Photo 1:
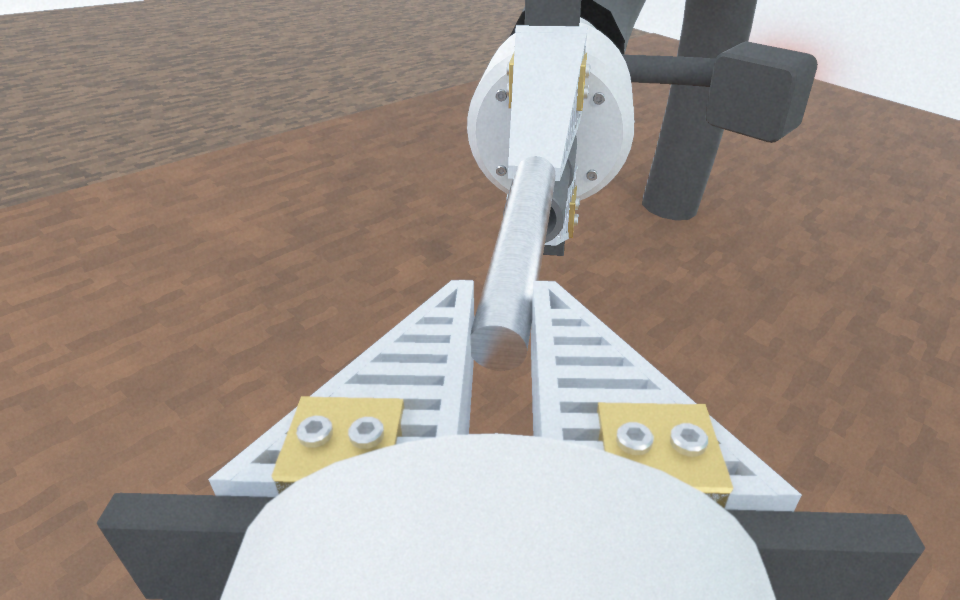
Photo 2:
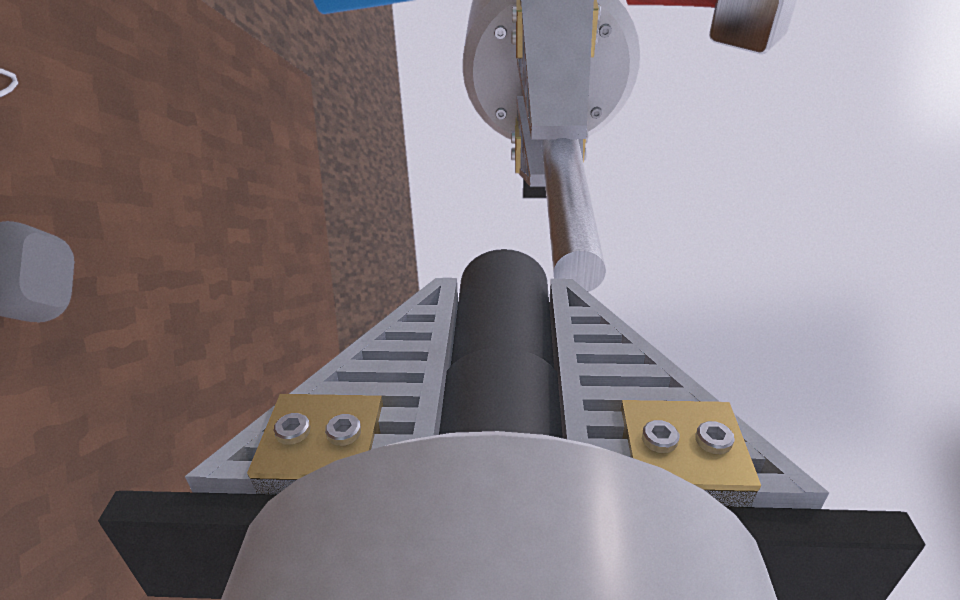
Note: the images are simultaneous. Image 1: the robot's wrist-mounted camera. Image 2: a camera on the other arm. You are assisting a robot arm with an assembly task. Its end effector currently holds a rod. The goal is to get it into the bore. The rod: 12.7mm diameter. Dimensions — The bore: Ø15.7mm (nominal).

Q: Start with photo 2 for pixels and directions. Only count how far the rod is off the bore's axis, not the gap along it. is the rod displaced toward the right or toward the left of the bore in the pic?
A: toward the right
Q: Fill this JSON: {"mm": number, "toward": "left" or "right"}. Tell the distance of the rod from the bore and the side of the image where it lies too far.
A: {"mm": 18, "toward": "right"}
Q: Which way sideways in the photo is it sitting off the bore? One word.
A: right
